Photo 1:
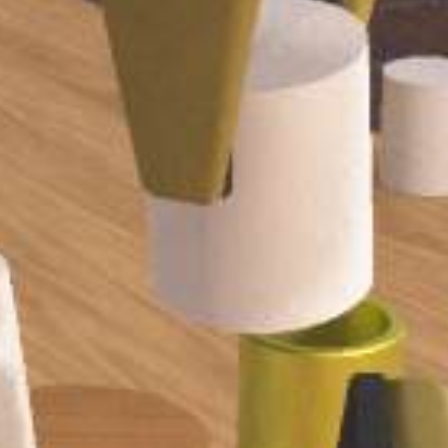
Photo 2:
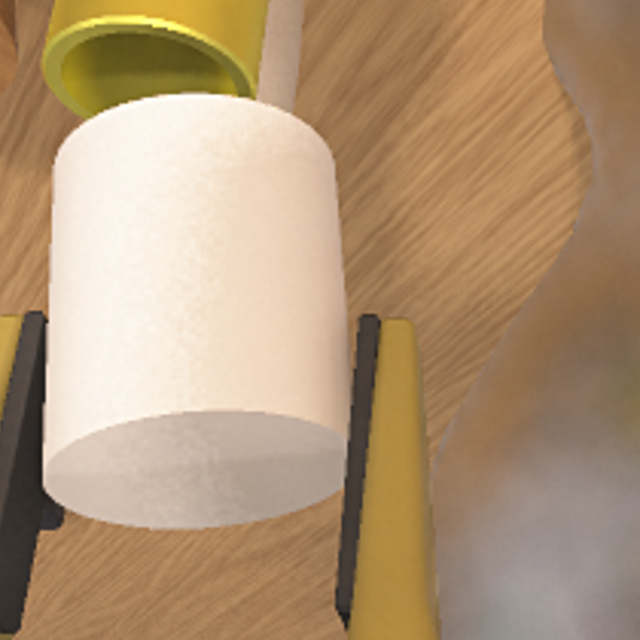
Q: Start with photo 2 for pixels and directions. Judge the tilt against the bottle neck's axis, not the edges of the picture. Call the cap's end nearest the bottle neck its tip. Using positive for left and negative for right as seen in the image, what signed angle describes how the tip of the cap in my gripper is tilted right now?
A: 8°

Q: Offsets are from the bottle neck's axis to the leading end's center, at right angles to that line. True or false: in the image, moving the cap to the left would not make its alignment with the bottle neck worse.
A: True

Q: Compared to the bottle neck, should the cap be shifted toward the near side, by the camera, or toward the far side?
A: Toward the near side, 3.9 mm.

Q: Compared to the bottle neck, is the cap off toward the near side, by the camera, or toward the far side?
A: Toward the far side, 3.9 mm.

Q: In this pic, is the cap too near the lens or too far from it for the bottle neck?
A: Too far

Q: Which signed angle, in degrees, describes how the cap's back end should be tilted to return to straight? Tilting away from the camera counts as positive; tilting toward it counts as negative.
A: +3°

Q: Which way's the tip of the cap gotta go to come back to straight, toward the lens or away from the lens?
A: Toward
